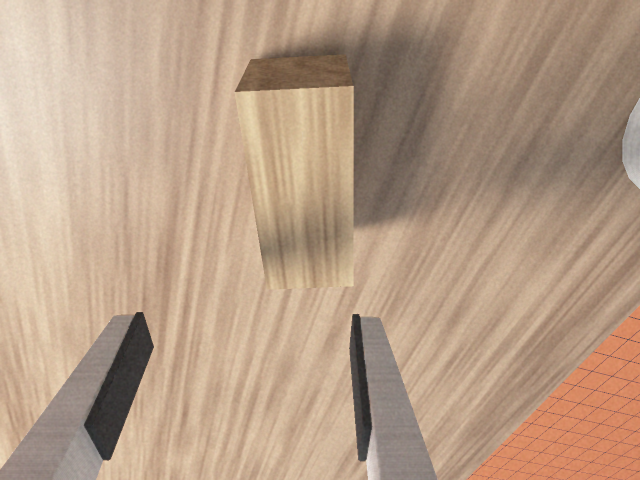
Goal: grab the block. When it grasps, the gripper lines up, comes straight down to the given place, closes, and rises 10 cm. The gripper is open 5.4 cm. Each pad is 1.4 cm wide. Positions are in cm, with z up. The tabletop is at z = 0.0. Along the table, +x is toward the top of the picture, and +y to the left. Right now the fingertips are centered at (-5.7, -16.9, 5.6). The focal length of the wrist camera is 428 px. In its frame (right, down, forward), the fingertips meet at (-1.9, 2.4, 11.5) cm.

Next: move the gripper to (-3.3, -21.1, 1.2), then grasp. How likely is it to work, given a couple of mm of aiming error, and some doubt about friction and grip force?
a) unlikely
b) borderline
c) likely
a
